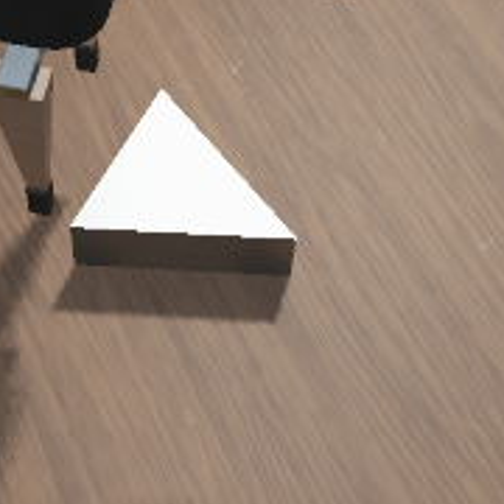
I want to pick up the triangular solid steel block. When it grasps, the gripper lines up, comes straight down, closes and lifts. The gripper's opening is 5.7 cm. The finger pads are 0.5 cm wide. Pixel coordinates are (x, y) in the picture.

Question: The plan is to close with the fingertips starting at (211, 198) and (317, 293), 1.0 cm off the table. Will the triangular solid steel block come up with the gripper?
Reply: No
